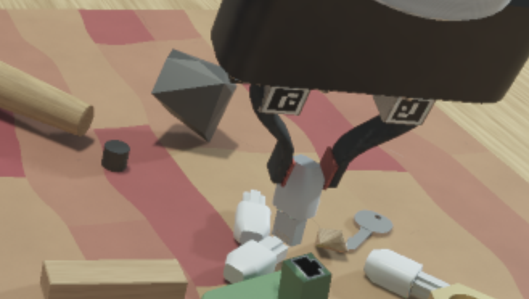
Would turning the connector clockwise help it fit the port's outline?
Yes.

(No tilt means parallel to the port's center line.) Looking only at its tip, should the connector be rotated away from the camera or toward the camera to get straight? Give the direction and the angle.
Away from the camera, 8°

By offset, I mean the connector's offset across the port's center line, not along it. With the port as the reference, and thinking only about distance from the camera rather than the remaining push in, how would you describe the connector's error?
Further from the camera than the target

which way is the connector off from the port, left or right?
left

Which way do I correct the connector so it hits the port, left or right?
right

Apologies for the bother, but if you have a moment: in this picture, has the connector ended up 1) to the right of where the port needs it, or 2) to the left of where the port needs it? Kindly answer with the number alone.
2

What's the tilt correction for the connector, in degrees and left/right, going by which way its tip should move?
5° right
